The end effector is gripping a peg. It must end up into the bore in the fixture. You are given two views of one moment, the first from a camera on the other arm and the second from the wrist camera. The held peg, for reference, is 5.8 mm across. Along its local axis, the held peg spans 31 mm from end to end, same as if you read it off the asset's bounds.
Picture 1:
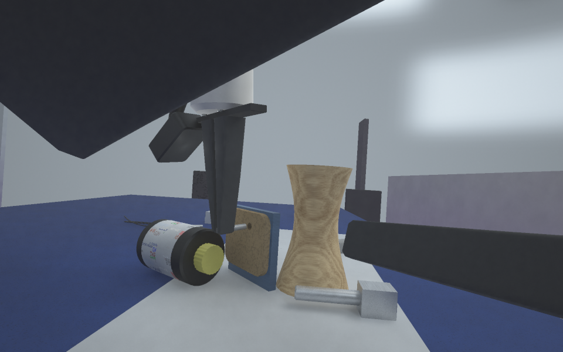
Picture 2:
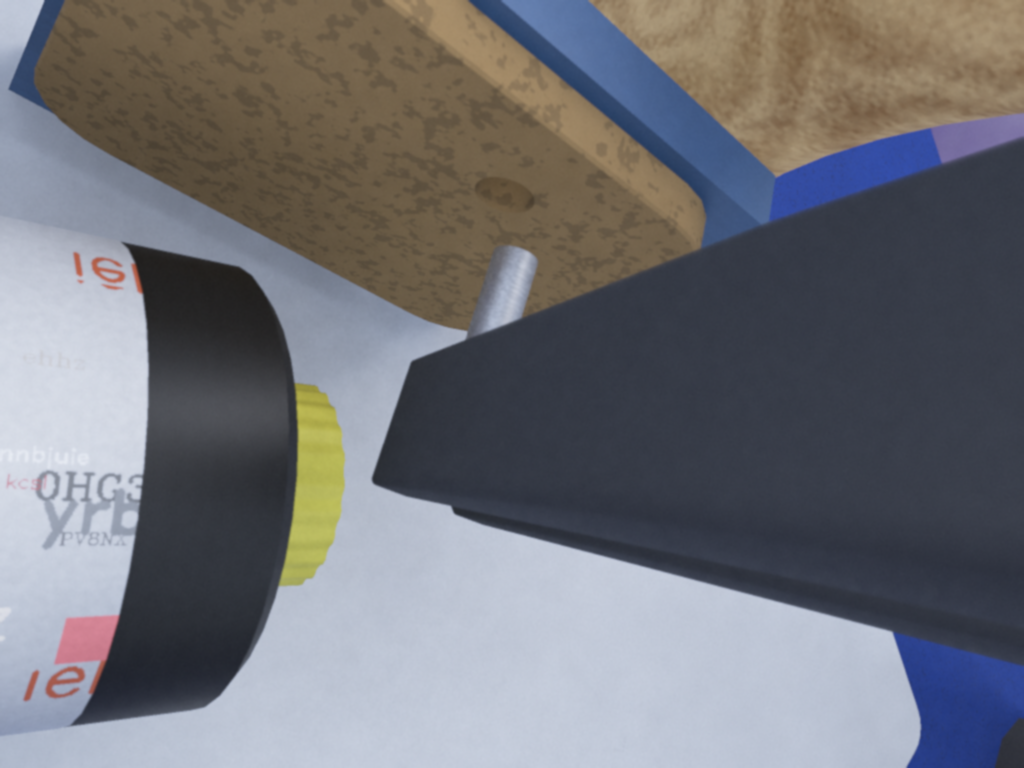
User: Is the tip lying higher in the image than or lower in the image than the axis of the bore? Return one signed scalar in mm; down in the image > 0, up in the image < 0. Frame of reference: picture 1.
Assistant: 0
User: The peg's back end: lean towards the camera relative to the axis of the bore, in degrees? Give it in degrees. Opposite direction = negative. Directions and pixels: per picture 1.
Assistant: -1
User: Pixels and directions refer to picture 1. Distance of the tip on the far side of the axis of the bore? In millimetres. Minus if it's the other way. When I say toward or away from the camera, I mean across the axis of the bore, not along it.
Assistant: -4
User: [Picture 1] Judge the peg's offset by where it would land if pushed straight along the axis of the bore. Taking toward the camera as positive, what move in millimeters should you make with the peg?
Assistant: -4 mm
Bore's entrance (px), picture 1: [249, 226]
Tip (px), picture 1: [245, 226]
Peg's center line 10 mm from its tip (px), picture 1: [236, 227]
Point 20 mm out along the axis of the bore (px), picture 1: [232, 227]
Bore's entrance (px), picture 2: [504, 195]
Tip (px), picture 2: [515, 256]
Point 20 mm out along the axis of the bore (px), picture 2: [465, 336]
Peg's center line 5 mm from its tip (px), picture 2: [504, 292]
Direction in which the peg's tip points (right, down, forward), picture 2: [0.28, -0.93, 0.26]
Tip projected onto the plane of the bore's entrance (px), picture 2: [529, 206]
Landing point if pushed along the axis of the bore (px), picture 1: [251, 226]
